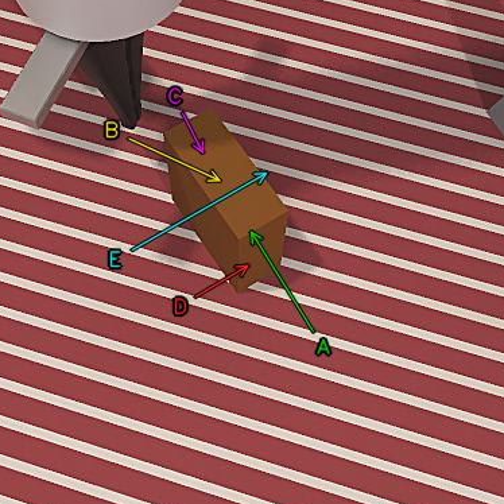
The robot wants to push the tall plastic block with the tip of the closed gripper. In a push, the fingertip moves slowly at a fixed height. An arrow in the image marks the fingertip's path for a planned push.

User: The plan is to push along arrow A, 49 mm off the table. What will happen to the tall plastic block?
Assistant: It slides along with almost no turn.
